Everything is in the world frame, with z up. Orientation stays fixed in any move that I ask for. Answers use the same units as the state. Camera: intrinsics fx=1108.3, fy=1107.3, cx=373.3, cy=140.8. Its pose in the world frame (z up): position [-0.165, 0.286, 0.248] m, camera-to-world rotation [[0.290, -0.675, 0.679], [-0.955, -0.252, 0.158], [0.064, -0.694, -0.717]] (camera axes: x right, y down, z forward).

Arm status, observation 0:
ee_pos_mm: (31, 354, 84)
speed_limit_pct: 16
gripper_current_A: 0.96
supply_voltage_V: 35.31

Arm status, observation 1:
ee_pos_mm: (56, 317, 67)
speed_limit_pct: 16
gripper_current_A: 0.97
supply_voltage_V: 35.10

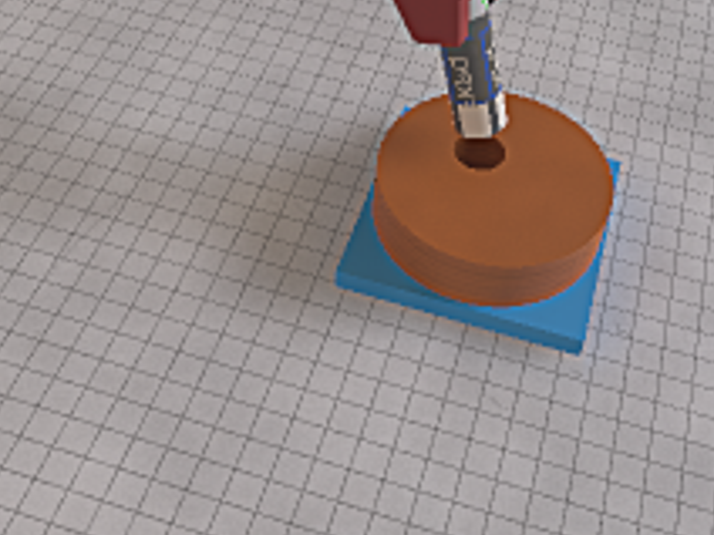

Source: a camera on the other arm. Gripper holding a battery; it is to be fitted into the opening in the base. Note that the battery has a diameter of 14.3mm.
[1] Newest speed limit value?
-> 16%
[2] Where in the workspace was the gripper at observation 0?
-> (31, 354, 84)
